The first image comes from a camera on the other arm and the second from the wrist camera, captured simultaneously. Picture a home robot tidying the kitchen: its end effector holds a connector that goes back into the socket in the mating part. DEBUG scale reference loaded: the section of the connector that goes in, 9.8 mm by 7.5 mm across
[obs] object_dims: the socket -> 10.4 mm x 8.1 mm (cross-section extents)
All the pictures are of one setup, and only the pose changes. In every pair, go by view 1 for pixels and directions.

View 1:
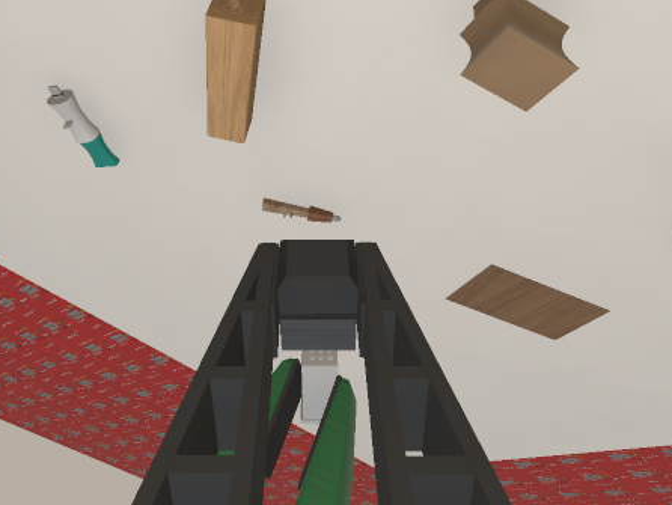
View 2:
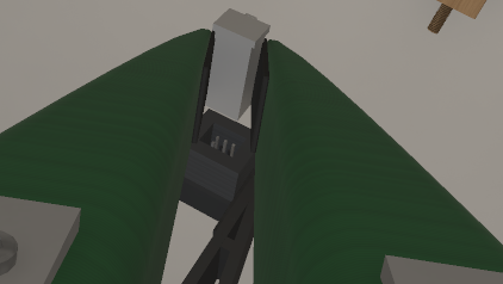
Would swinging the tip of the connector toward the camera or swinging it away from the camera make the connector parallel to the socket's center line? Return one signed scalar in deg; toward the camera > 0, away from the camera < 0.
0.2
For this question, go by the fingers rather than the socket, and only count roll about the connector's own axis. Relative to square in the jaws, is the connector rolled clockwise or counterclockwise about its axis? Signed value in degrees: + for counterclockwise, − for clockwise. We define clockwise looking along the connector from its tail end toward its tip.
-23.6
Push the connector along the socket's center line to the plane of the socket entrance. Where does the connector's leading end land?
(319, 324)
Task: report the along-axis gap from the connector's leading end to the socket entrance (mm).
12

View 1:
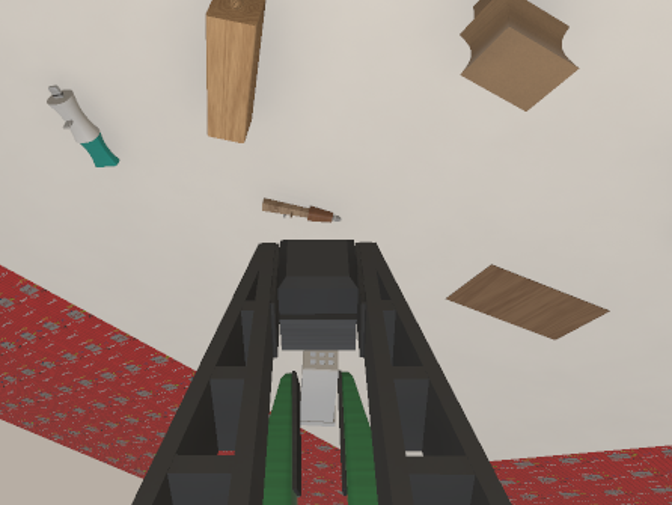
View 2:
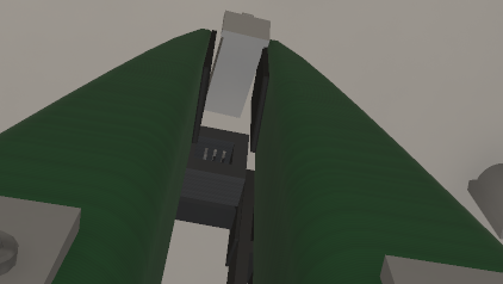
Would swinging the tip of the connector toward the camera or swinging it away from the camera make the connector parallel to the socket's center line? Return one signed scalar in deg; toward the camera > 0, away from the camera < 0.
-0.1
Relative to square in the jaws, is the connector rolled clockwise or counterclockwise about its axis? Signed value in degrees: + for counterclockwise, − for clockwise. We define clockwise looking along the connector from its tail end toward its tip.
0.9
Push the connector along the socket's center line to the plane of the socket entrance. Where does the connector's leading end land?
(320, 320)
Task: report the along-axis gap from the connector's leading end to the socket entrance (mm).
16

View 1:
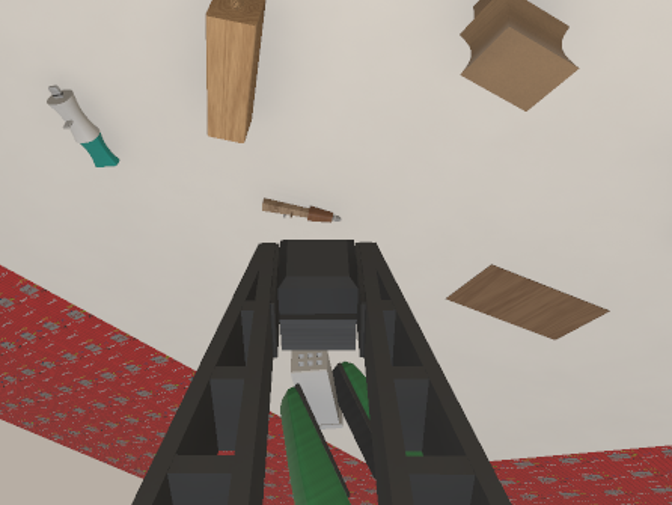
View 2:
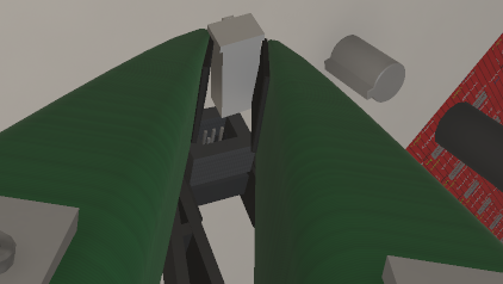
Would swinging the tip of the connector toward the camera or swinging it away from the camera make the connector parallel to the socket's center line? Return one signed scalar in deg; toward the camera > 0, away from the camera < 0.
0.6
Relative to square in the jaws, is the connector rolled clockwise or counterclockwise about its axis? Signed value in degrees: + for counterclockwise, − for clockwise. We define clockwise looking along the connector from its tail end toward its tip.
29.1
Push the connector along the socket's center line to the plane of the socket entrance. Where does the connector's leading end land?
(307, 330)
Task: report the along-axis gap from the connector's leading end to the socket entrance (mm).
12

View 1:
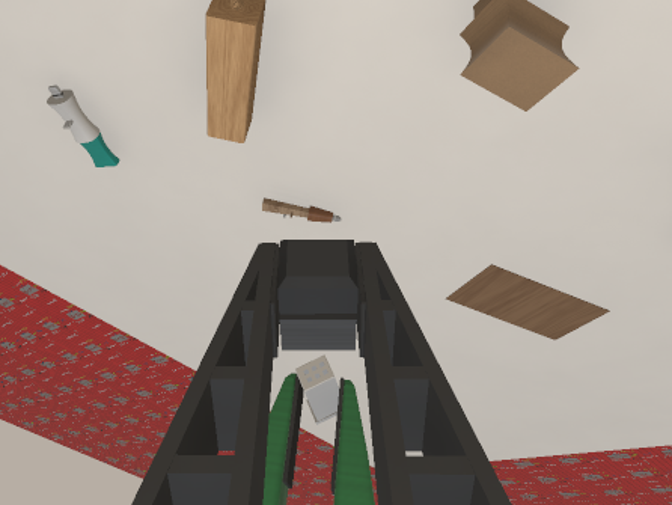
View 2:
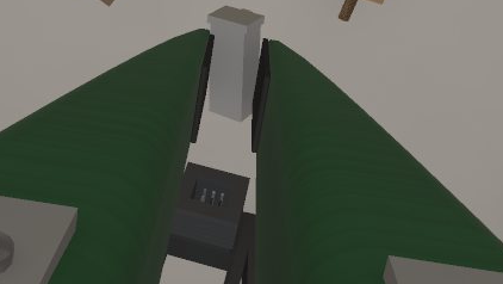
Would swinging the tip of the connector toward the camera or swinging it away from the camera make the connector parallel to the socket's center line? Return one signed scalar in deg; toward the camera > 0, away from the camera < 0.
-12.8
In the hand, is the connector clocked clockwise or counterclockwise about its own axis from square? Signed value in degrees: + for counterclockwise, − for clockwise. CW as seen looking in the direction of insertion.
-30.3
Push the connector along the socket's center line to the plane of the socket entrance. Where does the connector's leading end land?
(313, 309)
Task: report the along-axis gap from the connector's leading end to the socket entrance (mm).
27

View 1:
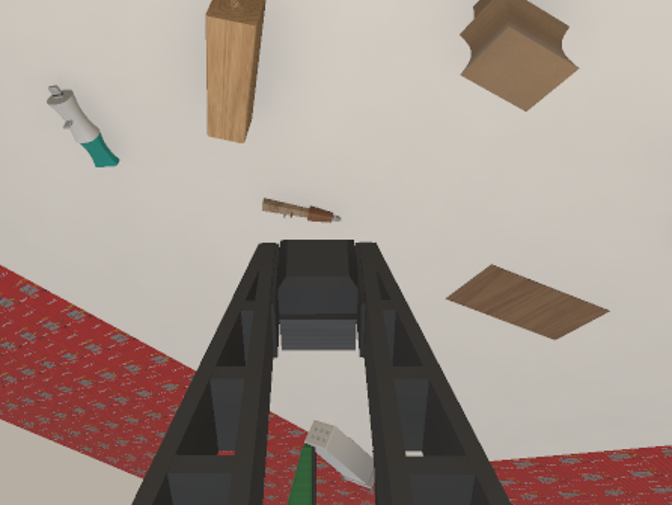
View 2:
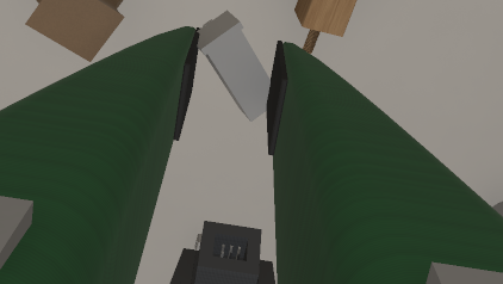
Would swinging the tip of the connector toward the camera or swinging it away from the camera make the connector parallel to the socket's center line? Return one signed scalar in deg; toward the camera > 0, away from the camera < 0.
1.3
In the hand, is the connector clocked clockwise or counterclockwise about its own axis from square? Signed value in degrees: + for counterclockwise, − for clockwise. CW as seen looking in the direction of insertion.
31.7
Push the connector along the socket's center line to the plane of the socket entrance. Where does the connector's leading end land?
(317, 313)
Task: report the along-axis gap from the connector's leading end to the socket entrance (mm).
57
